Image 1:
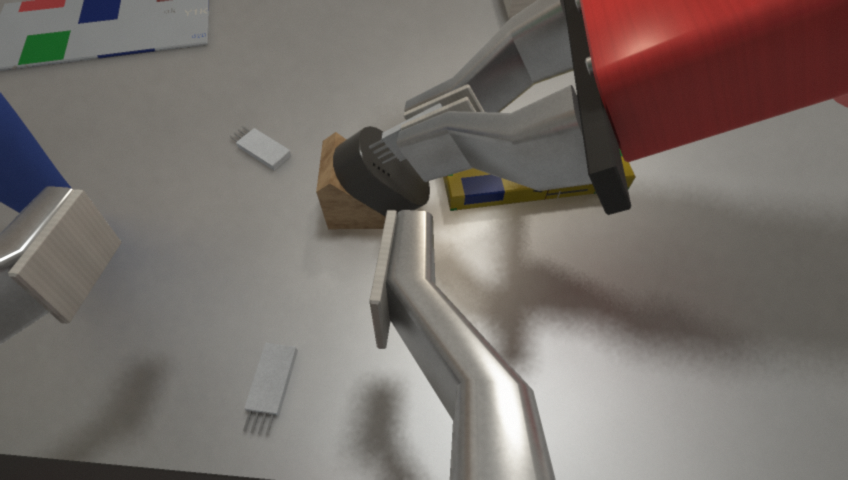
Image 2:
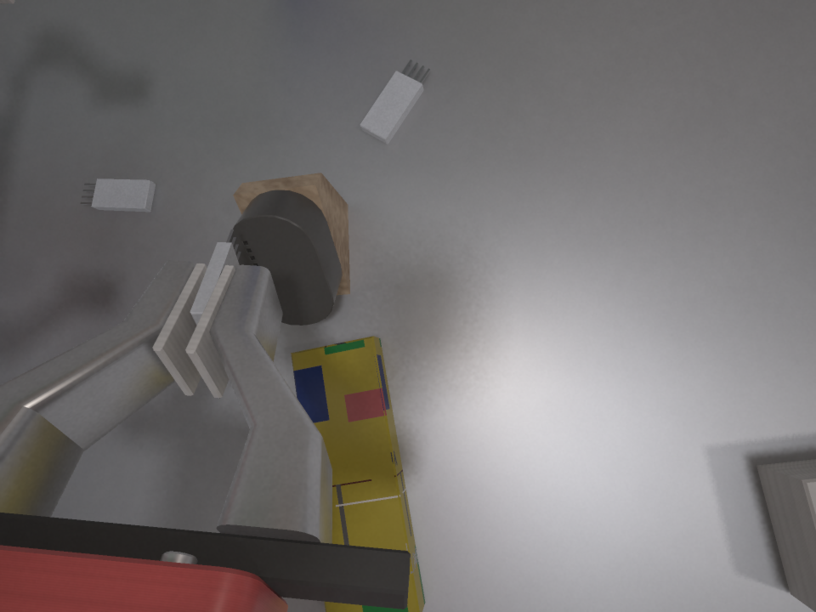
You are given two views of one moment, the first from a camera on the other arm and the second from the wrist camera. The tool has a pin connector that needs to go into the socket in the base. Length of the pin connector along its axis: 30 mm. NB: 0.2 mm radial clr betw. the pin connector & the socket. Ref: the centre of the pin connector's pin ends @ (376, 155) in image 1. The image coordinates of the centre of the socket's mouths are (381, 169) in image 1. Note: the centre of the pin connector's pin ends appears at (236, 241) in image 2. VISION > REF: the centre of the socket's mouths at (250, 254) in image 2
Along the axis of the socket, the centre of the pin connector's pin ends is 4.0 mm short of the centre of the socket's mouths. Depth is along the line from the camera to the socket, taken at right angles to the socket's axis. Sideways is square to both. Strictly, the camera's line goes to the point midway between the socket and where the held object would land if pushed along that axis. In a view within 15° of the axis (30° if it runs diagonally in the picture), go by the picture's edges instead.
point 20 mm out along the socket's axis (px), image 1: (423, 145)
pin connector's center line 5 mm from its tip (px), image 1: (387, 149)
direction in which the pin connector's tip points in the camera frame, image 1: [-0.85, 0.33, 0.41]
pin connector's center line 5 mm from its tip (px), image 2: (232, 254)
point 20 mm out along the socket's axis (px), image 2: (224, 300)
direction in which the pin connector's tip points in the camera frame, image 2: [-0.01, -0.75, 0.66]
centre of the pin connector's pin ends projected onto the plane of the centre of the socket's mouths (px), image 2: (241, 233)
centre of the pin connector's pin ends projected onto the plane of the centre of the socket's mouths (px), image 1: (368, 159)
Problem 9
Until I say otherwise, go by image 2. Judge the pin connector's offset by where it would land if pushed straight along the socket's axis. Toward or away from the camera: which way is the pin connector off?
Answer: Toward the camera
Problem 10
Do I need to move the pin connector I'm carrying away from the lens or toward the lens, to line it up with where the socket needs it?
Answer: I need to move it away from the lens.
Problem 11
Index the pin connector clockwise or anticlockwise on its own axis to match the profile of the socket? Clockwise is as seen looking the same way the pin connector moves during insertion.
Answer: anticlockwise
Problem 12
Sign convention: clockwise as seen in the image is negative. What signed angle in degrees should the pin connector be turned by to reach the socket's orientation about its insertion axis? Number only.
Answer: 11
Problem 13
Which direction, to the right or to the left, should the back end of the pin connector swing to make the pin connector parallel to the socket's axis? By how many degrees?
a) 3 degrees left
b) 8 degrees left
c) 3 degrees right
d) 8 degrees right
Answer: b
